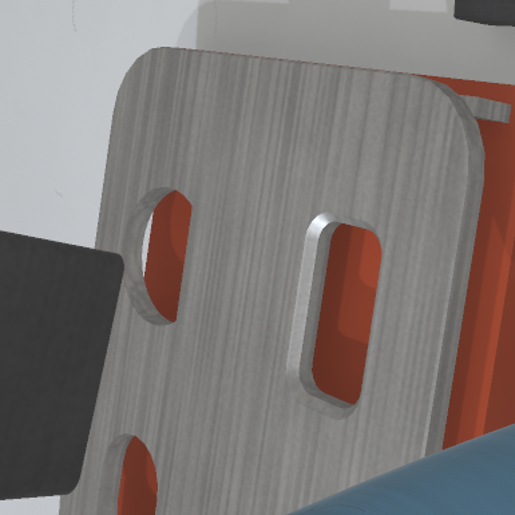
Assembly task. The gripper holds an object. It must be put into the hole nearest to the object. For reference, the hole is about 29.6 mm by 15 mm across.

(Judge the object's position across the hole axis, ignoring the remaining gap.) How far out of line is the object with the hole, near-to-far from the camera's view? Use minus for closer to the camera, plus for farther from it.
-11.0 mm

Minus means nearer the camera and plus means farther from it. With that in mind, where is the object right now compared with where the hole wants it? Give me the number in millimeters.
-11.0 mm

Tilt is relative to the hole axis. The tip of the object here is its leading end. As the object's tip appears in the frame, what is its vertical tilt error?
Tip tilted down

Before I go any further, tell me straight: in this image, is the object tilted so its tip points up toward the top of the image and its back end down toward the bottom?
No

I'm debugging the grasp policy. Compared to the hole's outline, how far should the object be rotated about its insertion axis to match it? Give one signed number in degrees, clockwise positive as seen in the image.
10.5°

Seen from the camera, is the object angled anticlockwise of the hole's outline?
Yes

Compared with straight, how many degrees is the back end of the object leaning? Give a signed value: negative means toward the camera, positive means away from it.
-7.8°

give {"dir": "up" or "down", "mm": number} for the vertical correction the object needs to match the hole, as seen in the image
{"dir": "up", "mm": 3.2}

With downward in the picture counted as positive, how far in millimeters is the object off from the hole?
+3.2 mm

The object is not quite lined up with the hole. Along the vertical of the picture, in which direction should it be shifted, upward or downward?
Upward
